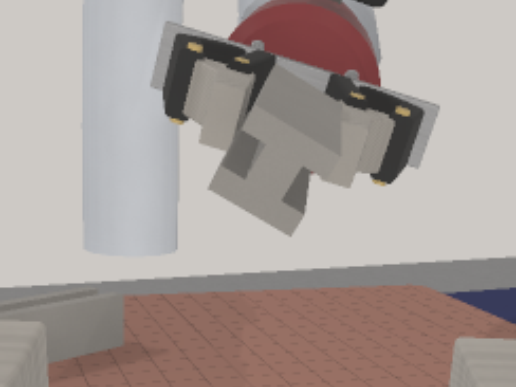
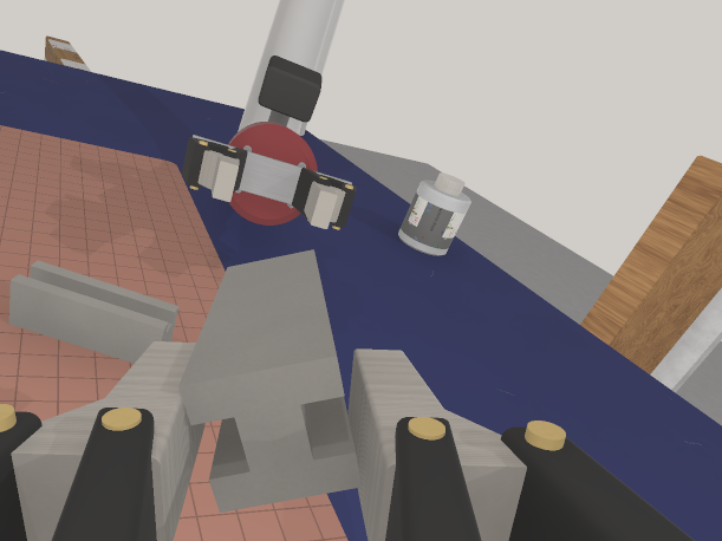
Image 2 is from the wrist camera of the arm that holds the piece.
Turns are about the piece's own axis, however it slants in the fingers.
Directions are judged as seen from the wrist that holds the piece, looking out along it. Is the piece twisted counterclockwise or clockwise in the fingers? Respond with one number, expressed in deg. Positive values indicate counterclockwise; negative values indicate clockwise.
14
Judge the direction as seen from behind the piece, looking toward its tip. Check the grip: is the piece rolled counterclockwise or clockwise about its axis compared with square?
counterclockwise
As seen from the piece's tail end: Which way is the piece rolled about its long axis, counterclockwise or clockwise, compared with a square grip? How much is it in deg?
14° counterclockwise
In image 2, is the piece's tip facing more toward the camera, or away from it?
away
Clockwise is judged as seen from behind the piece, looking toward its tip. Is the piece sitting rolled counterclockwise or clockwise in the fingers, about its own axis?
counterclockwise
